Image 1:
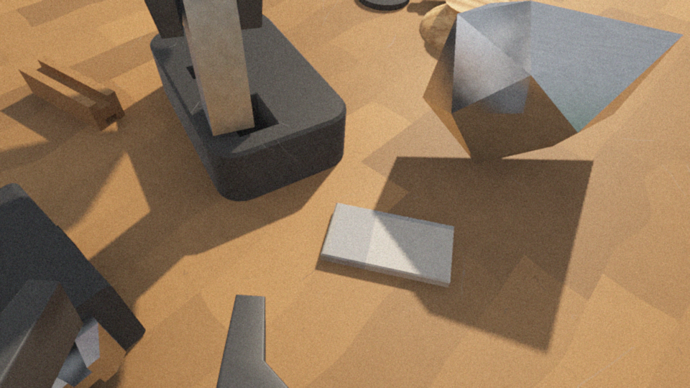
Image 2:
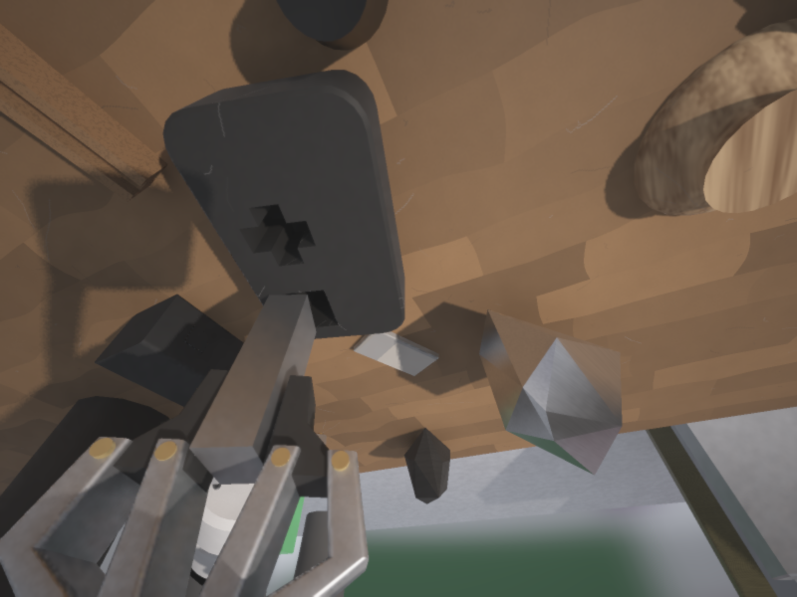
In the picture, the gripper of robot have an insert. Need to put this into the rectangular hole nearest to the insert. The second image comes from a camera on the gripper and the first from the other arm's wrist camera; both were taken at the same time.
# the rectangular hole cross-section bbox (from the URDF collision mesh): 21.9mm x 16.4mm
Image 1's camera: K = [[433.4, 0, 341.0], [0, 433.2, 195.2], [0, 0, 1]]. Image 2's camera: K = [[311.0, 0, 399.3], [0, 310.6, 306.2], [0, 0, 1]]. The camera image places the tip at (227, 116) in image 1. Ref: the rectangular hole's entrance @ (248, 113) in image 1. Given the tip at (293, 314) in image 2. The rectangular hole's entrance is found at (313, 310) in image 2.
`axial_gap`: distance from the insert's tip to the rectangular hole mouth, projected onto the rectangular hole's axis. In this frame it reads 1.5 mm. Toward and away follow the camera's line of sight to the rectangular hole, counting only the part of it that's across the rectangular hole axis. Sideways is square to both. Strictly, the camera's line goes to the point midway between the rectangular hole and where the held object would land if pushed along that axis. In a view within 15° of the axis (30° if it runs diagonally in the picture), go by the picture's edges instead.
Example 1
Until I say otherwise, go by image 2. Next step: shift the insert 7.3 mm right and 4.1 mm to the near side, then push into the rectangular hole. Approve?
No. Tilt the insert's tail end 6° to the far side, pivoting on its tip. Turn it 7° counterclockwise, as seen from its tail end. Then make that move, and slide it straight in.

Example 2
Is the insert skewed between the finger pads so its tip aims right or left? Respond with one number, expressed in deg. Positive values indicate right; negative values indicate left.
-1

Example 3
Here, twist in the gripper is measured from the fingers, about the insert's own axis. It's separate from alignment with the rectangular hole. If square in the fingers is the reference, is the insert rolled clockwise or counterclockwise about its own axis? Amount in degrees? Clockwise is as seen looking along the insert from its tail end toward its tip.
counterclockwise, 7°

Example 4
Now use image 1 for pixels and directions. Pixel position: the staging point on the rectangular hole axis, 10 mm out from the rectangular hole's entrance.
(245, 93)

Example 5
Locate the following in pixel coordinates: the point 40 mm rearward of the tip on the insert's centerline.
(208, 14)

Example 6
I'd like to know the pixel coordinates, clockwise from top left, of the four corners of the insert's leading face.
(202, 106), (240, 99), (254, 126), (213, 135)

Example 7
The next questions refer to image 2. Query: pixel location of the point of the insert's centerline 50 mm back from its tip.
(254, 417)

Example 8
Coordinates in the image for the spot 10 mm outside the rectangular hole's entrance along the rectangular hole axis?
(308, 328)

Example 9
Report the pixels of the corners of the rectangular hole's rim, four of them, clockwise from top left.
(285, 294), (323, 290), (338, 325), (304, 328)

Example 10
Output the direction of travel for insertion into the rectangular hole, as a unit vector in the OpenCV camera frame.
[0.01, -0.70, 0.71]

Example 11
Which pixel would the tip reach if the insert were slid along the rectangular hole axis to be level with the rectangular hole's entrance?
(294, 312)

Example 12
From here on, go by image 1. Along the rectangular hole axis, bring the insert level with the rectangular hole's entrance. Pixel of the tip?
(228, 119)

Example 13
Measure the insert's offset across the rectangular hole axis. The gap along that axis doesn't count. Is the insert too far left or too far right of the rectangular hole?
left

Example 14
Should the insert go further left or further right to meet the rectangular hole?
right

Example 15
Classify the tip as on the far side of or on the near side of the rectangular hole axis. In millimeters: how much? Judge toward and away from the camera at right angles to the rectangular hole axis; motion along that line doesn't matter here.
near side, 1.9 mm

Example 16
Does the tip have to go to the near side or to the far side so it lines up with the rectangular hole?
far side
